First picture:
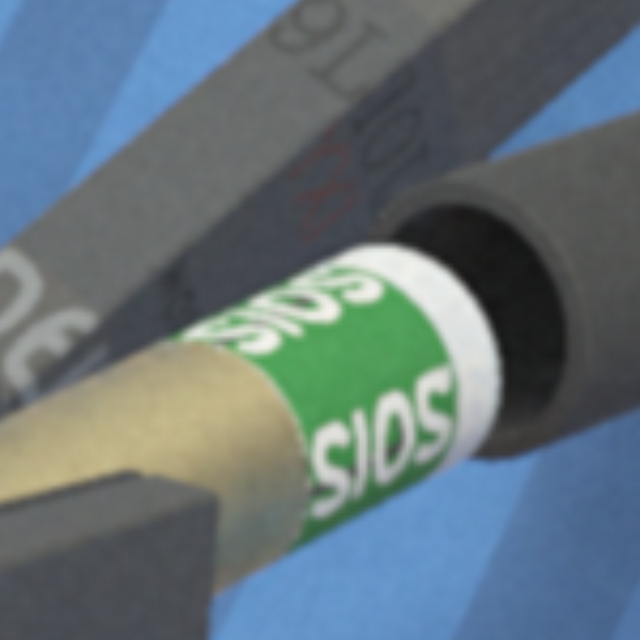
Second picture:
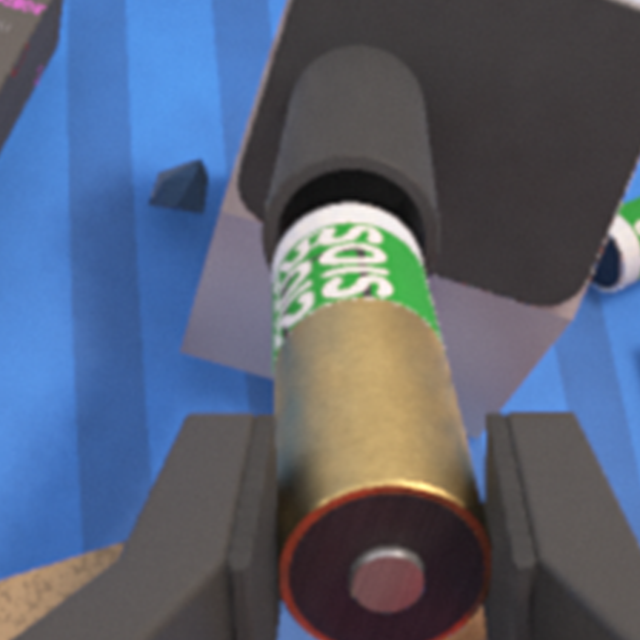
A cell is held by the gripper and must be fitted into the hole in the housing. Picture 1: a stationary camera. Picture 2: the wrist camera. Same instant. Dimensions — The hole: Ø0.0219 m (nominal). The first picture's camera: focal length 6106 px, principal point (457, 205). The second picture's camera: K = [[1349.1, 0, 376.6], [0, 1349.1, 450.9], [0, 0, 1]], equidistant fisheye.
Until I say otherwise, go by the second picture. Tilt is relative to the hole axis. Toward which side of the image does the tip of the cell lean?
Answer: Left
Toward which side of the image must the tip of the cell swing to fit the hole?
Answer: Right
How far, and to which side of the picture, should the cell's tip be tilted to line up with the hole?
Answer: 4.3° to the right
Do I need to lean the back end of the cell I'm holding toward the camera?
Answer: Yes.
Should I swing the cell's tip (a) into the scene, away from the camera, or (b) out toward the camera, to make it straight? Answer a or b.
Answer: a
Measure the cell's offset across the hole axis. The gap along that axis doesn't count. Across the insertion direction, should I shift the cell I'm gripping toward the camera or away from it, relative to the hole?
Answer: I should shift it toward the camera.
